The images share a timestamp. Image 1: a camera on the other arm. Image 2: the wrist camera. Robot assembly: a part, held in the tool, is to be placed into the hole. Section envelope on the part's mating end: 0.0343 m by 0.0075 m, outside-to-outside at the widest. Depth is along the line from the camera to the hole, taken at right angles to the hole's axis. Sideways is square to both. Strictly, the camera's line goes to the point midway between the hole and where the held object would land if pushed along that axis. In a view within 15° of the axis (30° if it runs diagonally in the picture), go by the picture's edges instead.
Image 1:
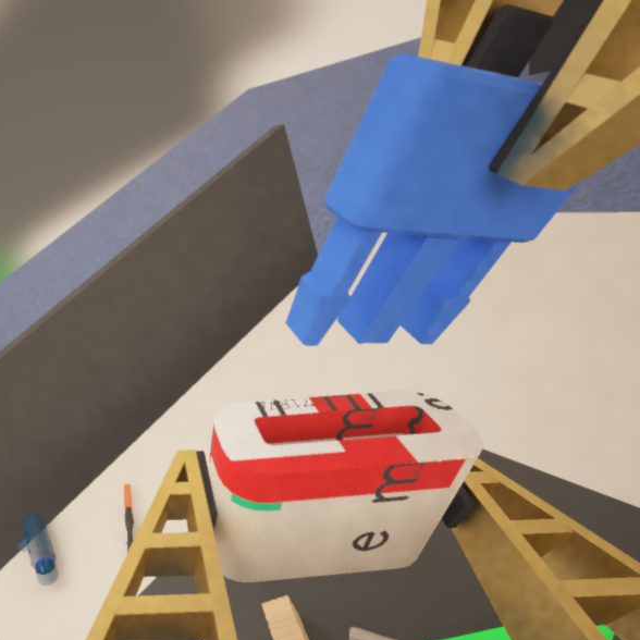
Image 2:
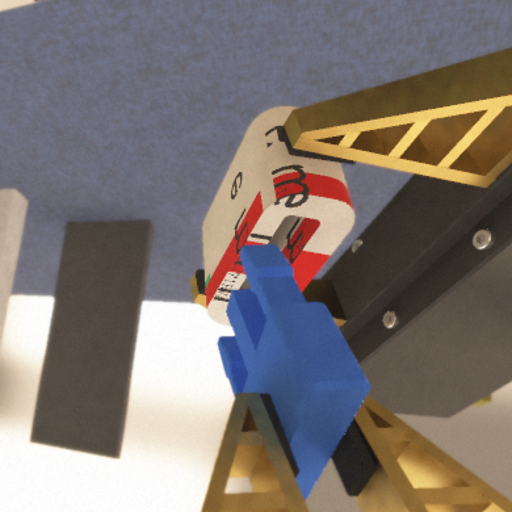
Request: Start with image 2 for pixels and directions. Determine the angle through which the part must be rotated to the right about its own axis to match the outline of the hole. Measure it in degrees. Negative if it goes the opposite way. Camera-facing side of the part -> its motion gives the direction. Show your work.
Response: Across its leading end, its midline runs from (228, 299) to (260, 298)
Matched to the hole, that would run from (228, 297) to (259, 300)
So it's rolled about 9° to the left
So: 9
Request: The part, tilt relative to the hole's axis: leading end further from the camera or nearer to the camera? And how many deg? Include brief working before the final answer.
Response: If it were straight, the part would be seen about 51° from end-on
It's seen about 45° from end-on
Its tail end leans 51 - 45 = 6° nearer to the camera, so its leading end points further from the camera
So: further, 6°
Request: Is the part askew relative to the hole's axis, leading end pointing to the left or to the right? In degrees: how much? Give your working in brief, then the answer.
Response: Leading end at (244, 298)
30 mm back along its center line: (285, 400)
If it were straight, that would be at (256, 413)
The difference has a component of 31.0 px to the right
At about 5.41 px/mm, that's 31.0 / 5.41 = 5.7 mm
Its tail end leans asin(5.7 / 30) = 11° that way, so its leading end points to the left
So: left, 11°
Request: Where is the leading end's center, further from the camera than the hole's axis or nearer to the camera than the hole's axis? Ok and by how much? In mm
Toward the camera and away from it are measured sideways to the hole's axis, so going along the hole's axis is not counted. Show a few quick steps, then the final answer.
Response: Image 2: leading end at (244, 298), hole at (270, 268)
Image 1: leading end at (360, 333), hole at (346, 424)
Let g be the gap along the axis, d the offset away from image 2's camera, and s the offset to the right in image 2
s ≈ -6.7 mm
In image 2 it looks 6.1 mm out along the axis: 0.75 g + 0.67 d + 0.02 s = 6.1
In image 1 it looks 17.9 mm out along the axis: 0.8 g - 0.54 d - 0.26 s = 17.9
Solving: g = 15.1 mm, d = -7.6 mm
So: nearer, 7.6 mm
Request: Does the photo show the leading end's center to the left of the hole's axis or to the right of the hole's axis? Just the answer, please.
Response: left
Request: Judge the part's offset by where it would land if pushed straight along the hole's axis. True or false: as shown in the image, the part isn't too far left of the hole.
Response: False
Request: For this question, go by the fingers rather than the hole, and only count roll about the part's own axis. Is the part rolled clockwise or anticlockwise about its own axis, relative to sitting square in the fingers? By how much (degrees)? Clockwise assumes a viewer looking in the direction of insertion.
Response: 0°
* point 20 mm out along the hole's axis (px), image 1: (376, 336)
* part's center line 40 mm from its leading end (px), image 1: (508, 100)
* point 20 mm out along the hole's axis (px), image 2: (279, 331)
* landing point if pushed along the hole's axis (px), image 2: (239, 252)
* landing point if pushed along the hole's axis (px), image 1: (340, 394)
